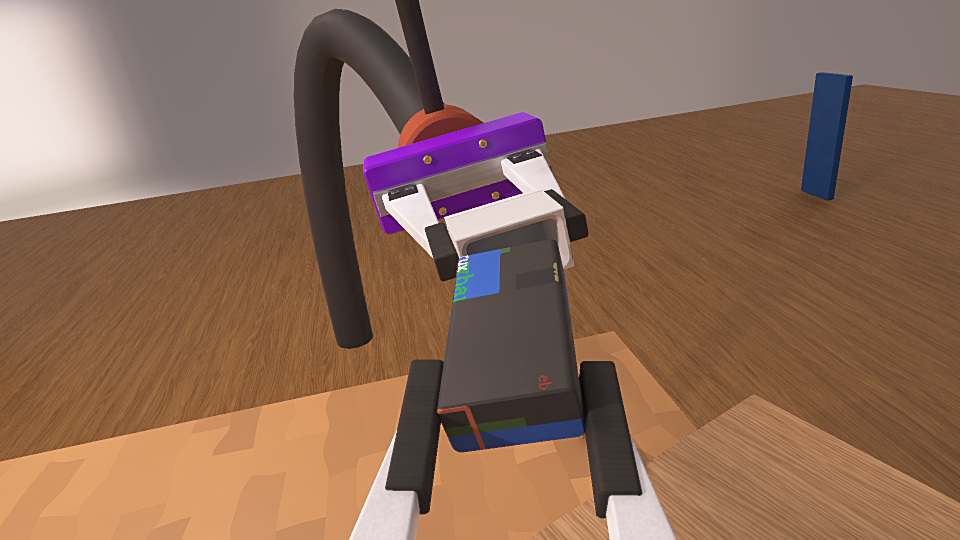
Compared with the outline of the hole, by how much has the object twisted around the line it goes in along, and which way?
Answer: Anticlockwise, 1.7°.
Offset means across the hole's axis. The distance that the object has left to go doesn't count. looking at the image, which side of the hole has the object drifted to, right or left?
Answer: left
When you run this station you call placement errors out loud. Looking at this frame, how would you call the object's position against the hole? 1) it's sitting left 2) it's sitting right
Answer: 1
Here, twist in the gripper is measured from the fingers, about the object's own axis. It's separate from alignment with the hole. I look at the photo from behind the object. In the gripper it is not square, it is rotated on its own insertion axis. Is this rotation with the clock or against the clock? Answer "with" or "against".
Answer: against
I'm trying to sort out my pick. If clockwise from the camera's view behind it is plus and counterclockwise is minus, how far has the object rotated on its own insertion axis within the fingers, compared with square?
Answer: -13.1°
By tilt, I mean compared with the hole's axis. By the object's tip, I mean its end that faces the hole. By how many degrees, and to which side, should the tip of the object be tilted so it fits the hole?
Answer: 13.1° to the left
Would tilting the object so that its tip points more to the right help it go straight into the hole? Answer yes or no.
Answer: no
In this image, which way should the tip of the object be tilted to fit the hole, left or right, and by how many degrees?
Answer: Left, 13.1 degrees
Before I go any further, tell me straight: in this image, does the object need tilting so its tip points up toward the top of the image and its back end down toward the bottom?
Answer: No
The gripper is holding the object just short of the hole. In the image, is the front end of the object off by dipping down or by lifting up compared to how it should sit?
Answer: up
